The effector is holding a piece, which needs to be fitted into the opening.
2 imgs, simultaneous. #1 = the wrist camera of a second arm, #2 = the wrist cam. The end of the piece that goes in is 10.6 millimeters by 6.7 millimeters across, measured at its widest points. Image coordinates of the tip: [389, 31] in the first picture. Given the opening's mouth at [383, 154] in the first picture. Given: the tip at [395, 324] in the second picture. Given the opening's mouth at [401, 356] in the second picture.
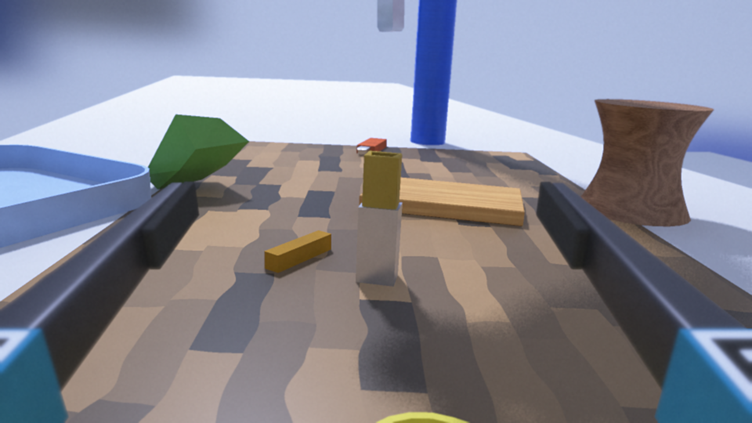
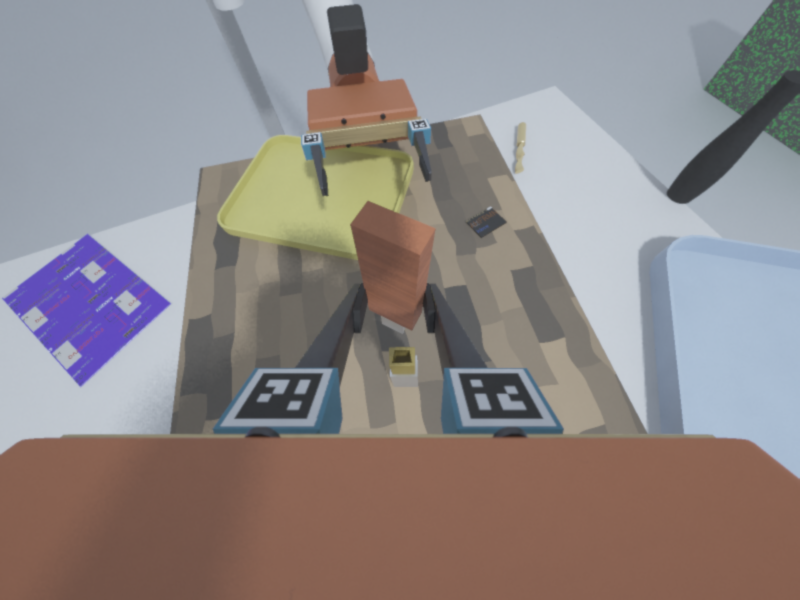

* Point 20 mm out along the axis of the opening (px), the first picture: [385, 109]
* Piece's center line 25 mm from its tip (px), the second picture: [395, 301]
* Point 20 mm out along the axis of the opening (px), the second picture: [400, 346]
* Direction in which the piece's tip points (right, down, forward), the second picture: [0.00, 0.42, 0.91]
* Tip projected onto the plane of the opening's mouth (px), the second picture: [401, 356]
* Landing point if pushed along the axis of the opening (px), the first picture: [383, 154]
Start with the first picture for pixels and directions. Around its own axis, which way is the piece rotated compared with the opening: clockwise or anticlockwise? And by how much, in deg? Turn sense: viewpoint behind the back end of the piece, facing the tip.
28° clockwise
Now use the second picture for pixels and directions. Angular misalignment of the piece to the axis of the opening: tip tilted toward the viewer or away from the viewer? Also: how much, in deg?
1° away
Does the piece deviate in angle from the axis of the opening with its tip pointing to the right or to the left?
Left
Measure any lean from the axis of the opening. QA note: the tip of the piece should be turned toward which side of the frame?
Right
